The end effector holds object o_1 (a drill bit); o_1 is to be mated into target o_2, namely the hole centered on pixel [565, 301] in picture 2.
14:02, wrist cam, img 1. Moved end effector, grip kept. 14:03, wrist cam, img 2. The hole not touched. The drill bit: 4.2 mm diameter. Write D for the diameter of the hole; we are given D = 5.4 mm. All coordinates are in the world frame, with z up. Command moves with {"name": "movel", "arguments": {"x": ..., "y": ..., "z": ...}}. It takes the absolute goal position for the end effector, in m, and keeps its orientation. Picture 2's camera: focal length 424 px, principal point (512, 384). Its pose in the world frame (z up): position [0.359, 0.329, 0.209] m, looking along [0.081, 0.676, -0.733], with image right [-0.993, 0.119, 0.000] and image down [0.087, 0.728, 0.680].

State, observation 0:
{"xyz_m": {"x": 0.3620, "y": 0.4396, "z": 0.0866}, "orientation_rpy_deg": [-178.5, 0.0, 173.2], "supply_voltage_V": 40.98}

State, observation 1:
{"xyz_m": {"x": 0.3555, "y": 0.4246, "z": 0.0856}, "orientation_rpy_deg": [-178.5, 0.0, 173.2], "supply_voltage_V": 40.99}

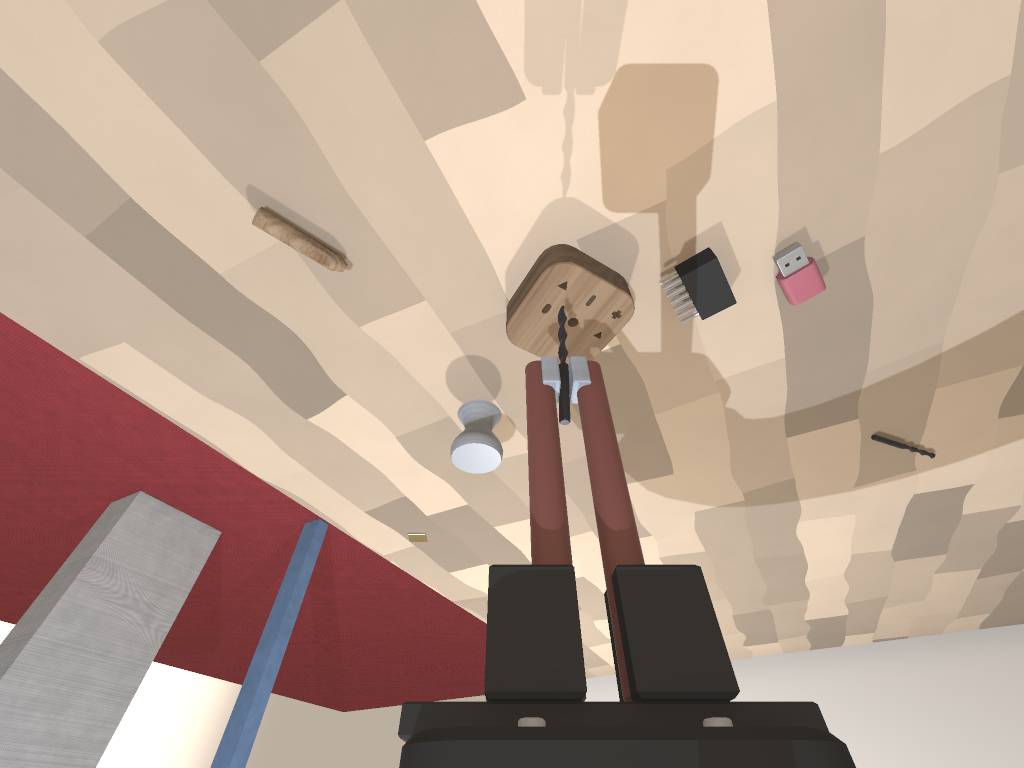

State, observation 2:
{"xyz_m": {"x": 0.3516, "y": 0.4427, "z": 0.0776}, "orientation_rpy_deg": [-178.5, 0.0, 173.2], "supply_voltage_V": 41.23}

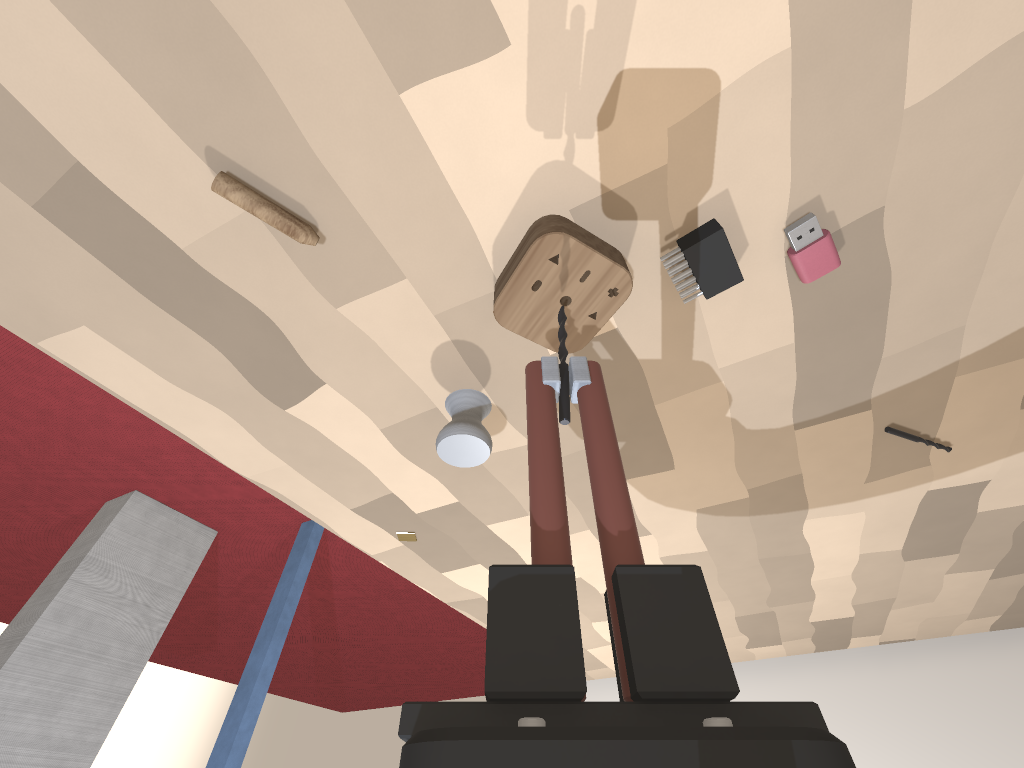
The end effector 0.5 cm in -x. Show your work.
Now at {"x": 0.3516, "y": 0.4427, "z": 0.0776}
Move by {"x": -0.0050, "y": 0.0000, "z": 0.0000}
x: 0.3516 - 0.0050 = 0.3466
y: 0.4427 + 0.0000 = 0.4427
z: 0.0776 + 0.0000 = 0.0776
Answer: {"name": "movel", "arguments": {"x": 0.3466, "y": 0.4427, "z": 0.0776}}
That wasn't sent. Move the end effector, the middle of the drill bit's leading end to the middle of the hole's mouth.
{"name": "movel", "arguments": {"x": 0.3493, "y": 0.4429, "z": 0.0712}}
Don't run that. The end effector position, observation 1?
{"x": 0.3555, "y": 0.4246, "z": 0.0856}
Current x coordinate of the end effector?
0.3516 m
